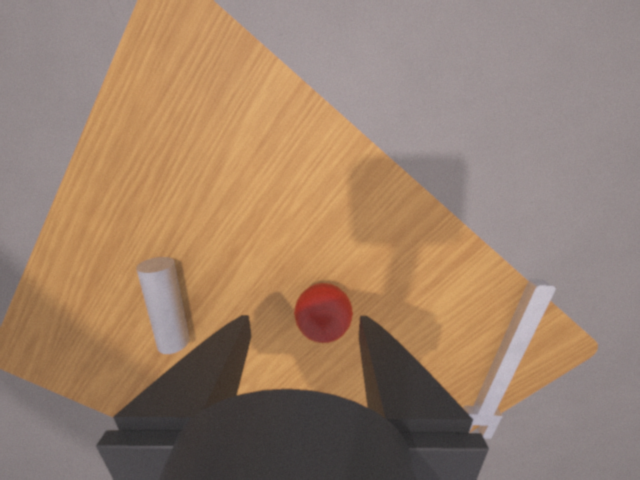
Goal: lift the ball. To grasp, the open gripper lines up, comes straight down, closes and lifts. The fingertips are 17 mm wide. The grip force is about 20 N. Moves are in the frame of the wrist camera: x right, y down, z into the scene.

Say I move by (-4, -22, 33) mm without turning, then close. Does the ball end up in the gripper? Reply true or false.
false

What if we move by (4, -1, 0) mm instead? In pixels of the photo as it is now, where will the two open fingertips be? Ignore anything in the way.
(257, 323) and (366, 323)

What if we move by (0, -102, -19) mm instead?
(241, 143) and (363, 144)

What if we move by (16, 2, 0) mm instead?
(277, 328) and (386, 329)

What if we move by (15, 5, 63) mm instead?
(288, 307) and (367, 308)
